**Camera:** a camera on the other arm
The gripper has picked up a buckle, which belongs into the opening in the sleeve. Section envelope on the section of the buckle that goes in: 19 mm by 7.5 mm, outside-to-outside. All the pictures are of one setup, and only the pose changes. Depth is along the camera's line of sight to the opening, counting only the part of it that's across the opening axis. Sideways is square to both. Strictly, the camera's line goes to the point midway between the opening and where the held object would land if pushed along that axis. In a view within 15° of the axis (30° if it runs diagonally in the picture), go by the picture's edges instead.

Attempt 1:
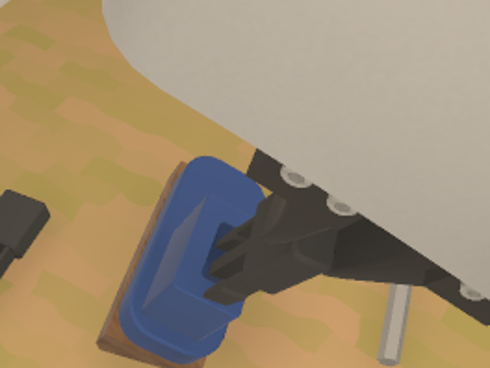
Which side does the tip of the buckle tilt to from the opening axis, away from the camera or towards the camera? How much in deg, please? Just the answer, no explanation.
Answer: Away, 4 degrees
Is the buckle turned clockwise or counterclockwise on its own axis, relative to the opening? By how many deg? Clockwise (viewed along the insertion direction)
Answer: Counterclockwise, 7 degrees
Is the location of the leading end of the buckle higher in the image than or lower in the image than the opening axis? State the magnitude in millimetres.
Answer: Lower, 4.1 mm
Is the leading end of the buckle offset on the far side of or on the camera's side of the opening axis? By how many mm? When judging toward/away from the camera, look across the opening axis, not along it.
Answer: Camera's side, 6.9 mm
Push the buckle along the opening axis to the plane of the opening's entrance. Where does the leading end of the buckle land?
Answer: (216, 277)
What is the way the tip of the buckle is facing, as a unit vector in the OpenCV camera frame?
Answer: [-0.48, 0.28, 0.83]

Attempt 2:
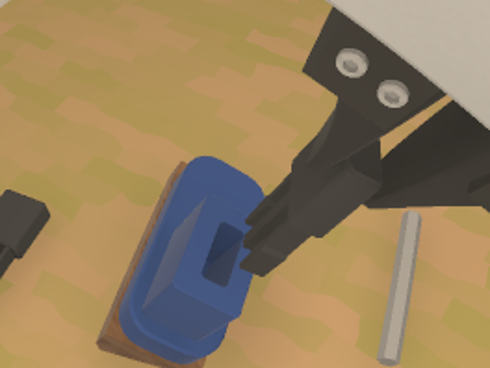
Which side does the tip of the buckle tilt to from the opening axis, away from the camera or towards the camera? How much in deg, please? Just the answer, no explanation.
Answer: Towards, 7 degrees
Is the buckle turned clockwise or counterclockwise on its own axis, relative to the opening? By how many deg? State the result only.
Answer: Counterclockwise, 7 degrees
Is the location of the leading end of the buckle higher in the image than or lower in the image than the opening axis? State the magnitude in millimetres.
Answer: Lower, 4.1 mm
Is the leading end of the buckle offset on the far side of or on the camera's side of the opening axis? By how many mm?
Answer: Far side, 2.0 mm
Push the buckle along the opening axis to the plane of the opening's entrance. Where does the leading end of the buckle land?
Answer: (236, 261)
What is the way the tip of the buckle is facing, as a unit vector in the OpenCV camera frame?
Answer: [-0.50, 0.47, 0.73]
